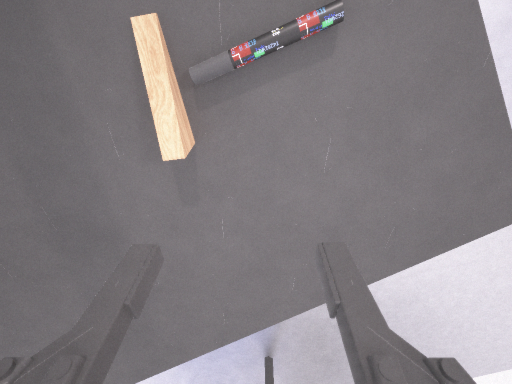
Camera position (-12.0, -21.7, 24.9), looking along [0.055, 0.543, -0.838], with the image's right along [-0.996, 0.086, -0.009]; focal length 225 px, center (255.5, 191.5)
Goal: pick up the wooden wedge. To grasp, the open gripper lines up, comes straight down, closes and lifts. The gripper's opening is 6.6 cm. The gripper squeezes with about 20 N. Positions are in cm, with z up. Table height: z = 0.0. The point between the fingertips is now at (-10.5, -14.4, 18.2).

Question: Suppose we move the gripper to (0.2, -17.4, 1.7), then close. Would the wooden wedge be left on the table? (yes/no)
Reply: yes

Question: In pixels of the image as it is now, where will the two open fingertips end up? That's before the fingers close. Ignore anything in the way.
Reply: (107, 110) and (172, 108)

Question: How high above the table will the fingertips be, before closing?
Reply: 1.7 cm
